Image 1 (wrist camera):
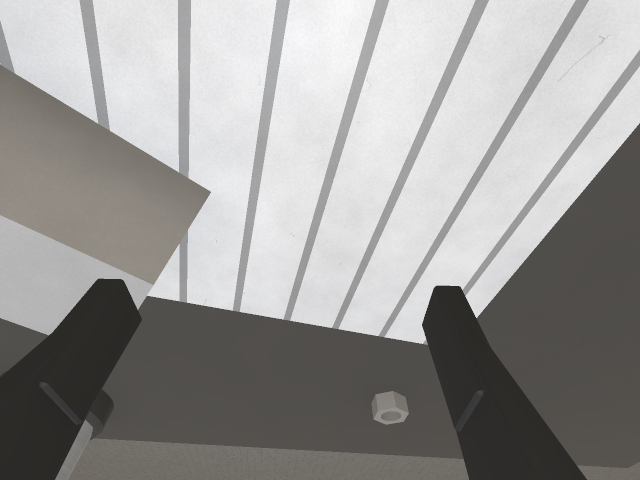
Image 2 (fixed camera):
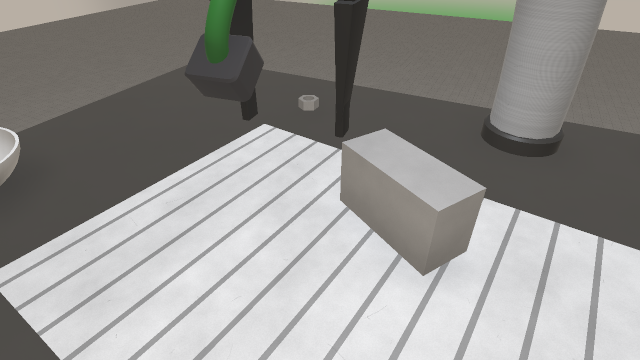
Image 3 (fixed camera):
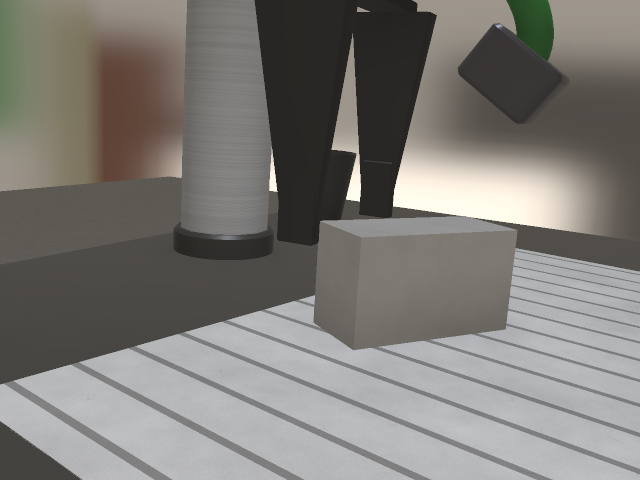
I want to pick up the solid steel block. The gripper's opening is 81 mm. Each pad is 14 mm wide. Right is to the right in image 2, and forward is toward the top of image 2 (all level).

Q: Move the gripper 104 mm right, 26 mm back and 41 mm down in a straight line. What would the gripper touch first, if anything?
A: The solid steel block
